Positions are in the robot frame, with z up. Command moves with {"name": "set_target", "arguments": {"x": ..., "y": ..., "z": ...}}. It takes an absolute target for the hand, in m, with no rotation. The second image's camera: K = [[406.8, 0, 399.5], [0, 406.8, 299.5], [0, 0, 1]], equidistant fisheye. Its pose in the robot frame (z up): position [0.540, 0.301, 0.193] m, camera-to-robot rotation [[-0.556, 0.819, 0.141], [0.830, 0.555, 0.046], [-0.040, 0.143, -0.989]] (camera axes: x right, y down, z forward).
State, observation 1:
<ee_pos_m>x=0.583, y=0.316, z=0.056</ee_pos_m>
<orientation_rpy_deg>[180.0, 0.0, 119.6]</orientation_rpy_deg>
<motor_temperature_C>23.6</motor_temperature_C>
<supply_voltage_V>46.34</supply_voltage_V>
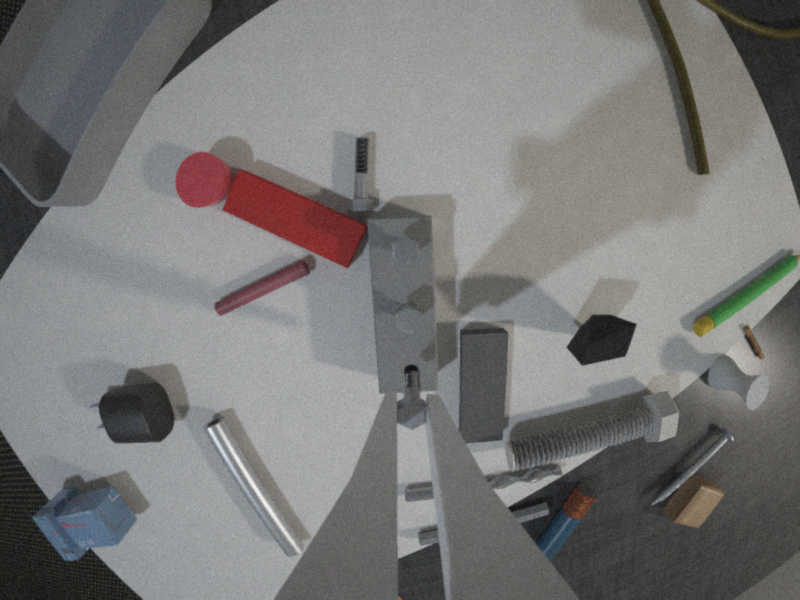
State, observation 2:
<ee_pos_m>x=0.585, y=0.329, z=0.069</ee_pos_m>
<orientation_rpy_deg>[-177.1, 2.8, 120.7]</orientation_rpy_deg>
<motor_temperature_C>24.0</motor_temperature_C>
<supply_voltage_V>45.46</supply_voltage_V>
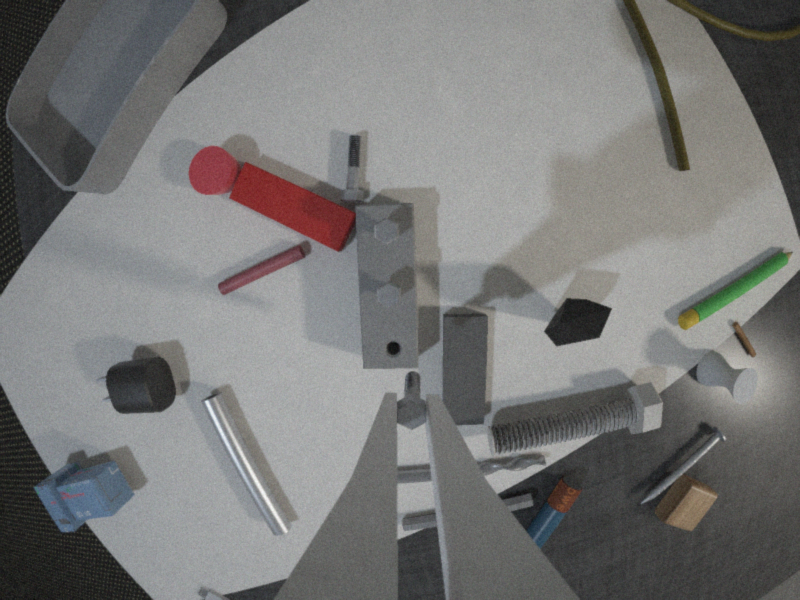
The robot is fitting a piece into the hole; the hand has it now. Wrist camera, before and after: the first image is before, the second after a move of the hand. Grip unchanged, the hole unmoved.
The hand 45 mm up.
{"name": "set_target", "arguments": {"x": 0.585, "y": 0.329, "z": 0.114}}
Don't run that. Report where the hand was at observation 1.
x=0.583, y=0.316, z=0.056
